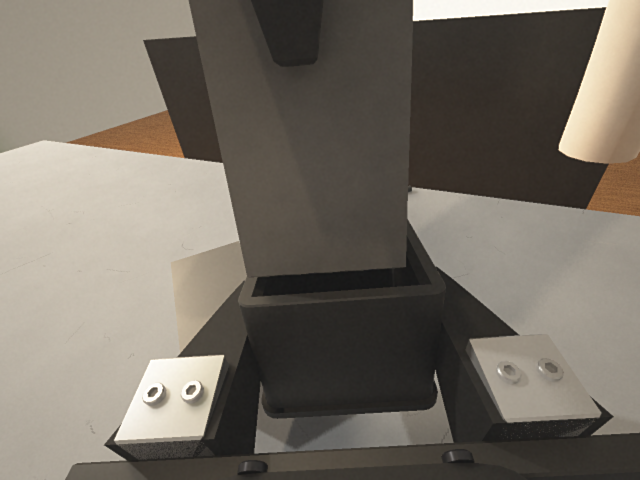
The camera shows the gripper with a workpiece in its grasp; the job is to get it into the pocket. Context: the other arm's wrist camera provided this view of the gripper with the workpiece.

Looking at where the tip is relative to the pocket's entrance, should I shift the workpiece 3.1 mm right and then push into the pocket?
Not yet. Tilt the workpiece's back end 4.8° closer to the camera, pivoting on its tip. Then make that move, and slide it straight in.

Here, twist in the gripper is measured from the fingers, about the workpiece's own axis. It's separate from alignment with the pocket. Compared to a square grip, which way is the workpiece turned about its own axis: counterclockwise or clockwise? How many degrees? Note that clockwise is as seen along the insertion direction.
0.0°

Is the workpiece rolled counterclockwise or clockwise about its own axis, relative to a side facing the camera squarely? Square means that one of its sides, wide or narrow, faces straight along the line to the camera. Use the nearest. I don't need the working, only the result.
clockwise

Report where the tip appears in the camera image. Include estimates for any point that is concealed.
(326, 240)

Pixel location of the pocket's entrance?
(337, 245)

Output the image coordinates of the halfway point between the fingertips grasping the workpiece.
(305, 67)

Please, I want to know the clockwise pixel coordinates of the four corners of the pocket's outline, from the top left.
(280, 222), (389, 213), (421, 279), (260, 291)

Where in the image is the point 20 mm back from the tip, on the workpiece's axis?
(320, 175)

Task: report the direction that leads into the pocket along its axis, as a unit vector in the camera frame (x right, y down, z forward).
[0.08, 0.88, 0.47]

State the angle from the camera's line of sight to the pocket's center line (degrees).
60.0

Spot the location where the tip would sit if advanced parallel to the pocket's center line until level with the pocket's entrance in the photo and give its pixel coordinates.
(326, 246)

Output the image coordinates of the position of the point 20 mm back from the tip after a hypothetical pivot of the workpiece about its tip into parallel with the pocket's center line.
(320, 177)
